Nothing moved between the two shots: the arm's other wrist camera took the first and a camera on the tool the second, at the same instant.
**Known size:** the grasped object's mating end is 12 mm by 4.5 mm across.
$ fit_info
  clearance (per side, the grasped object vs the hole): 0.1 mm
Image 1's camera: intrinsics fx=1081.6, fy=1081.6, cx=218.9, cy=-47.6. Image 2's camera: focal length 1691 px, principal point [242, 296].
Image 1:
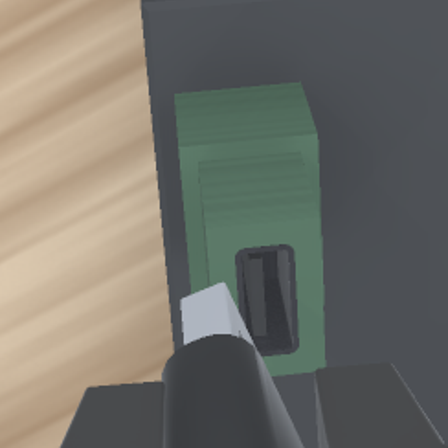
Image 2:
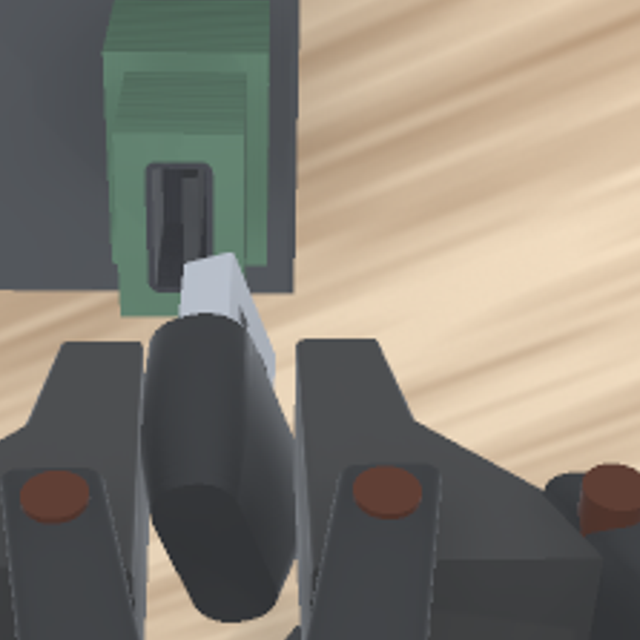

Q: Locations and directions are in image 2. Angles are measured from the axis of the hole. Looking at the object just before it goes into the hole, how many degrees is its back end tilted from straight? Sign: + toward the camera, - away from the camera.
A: -5.1°
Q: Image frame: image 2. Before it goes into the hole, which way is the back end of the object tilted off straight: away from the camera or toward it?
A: The back end is tilted 5.1° away from the camera.
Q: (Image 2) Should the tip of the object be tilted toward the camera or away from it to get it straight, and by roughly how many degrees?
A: Away from the camera, 5.1°
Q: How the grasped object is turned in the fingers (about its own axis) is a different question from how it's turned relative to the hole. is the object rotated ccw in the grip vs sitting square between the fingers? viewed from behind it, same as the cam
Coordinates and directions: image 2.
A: yes
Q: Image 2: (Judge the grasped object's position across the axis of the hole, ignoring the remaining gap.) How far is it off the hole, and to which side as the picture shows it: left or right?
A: 5 mm to the right
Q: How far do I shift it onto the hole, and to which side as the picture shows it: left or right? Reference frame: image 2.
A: 5 mm to the left
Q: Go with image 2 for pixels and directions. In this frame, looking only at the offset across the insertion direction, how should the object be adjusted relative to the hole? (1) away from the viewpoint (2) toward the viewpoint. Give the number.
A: 2
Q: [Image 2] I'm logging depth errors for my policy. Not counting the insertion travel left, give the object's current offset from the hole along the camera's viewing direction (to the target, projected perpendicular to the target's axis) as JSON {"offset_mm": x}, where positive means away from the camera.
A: {"offset_mm": 3}
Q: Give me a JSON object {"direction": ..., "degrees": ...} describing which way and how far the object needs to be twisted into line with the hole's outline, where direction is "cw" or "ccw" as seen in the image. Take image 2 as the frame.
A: {"direction": "cw", "degrees": 18.3}
